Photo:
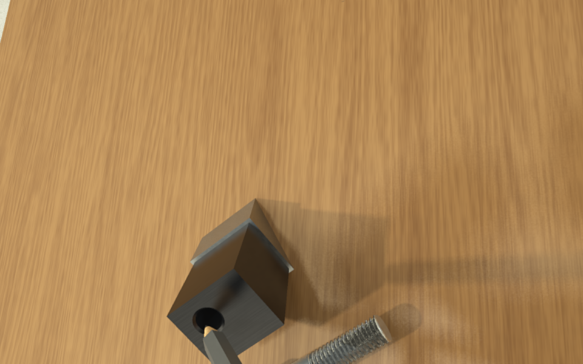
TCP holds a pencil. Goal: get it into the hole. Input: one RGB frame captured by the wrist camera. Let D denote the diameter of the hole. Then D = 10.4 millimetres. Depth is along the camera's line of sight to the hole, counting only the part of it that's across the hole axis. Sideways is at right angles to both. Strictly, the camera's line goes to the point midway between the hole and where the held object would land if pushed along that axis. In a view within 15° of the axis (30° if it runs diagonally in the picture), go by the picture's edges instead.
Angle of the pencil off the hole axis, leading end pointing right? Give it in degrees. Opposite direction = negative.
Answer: -16

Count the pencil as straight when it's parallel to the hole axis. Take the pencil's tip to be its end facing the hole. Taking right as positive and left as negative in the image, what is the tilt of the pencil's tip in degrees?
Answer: -16°

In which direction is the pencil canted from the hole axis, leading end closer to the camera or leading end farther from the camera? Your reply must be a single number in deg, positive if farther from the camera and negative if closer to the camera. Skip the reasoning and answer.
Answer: 22

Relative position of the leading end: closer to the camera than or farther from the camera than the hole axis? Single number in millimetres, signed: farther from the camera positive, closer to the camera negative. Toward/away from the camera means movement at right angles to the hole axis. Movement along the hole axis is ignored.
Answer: 1.2
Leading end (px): (206, 326)
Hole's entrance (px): (208, 321)
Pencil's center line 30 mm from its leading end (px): (222, 357)
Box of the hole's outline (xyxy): [194, 309, 222, 333]
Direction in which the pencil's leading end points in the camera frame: [-0.35, -0.03, 0.94]
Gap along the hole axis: 1.4 mm
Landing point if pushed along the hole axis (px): (207, 323)
